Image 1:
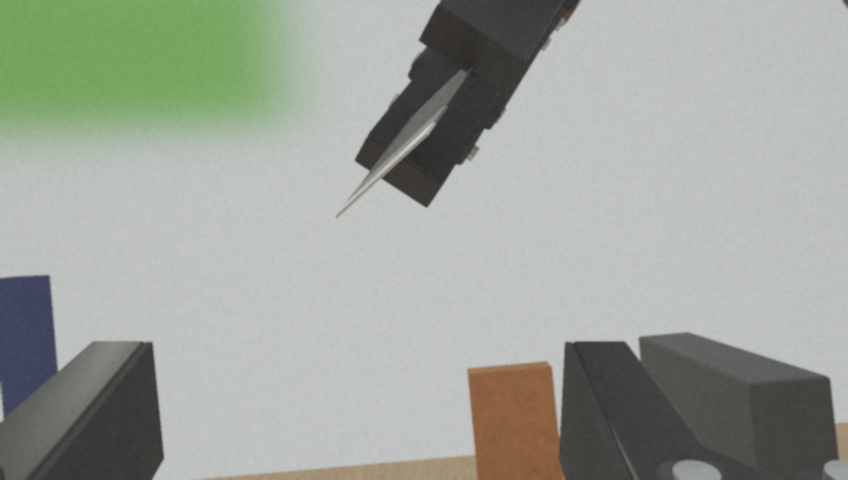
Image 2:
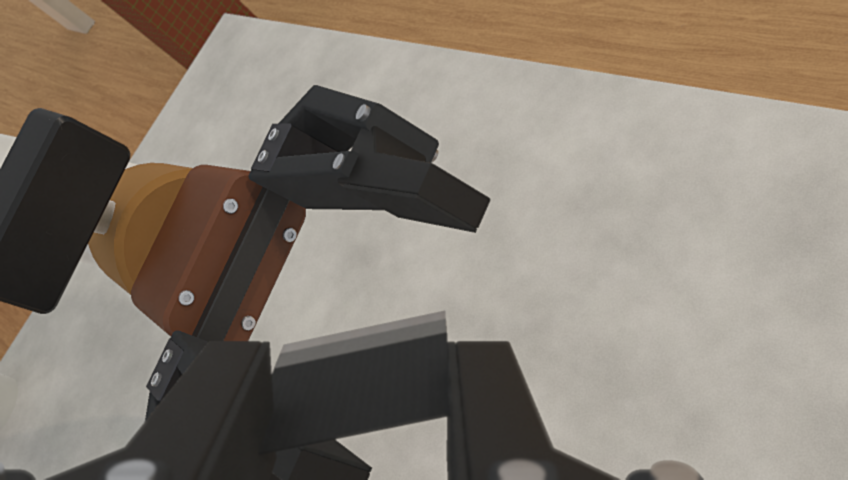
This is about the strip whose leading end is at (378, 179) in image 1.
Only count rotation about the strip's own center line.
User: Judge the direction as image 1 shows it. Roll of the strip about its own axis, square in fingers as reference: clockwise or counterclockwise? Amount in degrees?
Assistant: 13° clockwise

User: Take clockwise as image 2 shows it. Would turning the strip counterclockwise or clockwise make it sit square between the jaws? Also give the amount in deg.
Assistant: 13° clockwise

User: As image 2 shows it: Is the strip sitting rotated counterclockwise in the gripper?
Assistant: yes

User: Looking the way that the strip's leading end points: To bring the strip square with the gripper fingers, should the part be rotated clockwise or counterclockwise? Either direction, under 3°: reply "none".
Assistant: clockwise

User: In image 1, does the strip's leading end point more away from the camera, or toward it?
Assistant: toward
